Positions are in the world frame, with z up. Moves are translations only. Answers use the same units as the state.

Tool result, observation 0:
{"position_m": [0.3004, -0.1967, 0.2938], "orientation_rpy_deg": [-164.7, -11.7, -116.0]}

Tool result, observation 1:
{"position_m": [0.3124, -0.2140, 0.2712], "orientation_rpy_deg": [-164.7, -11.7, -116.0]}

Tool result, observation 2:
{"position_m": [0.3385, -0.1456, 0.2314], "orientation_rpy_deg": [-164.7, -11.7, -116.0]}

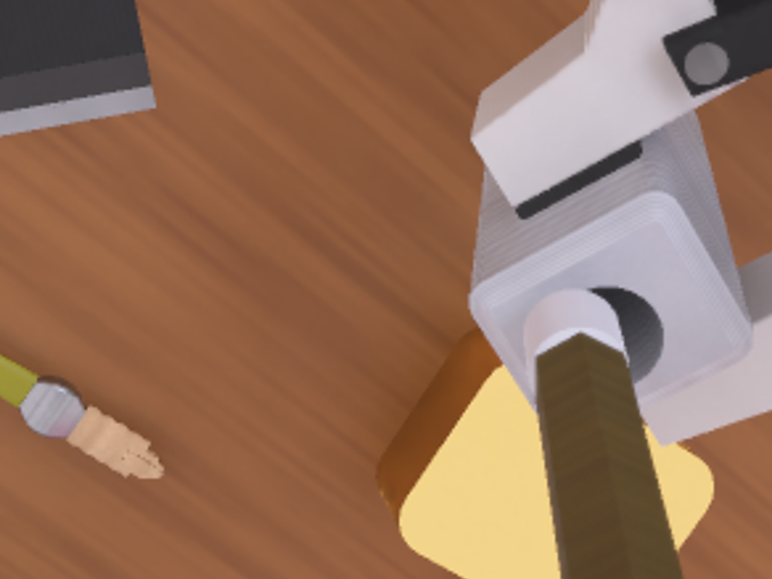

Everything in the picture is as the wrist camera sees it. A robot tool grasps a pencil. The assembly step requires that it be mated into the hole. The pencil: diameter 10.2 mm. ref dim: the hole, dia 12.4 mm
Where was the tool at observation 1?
[0.3124, -0.2140, 0.2712]
